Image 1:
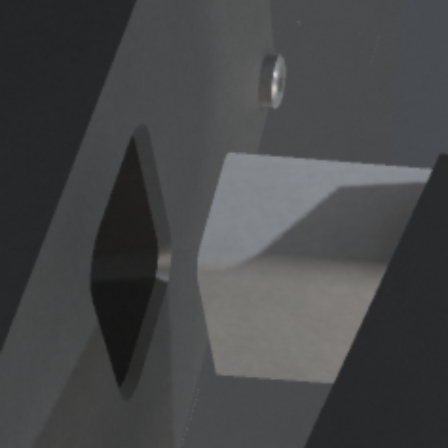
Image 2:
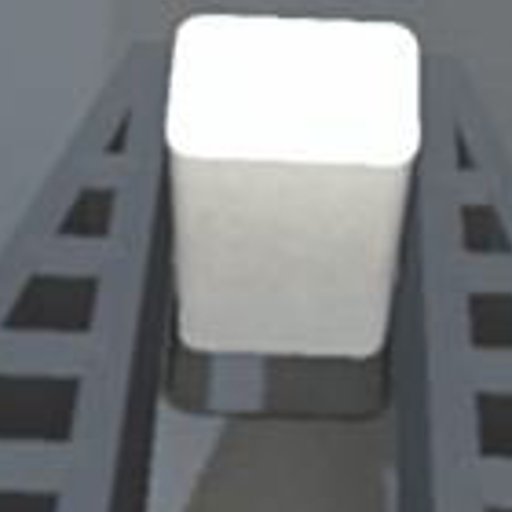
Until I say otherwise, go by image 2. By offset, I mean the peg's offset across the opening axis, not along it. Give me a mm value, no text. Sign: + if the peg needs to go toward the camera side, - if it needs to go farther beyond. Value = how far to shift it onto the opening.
1
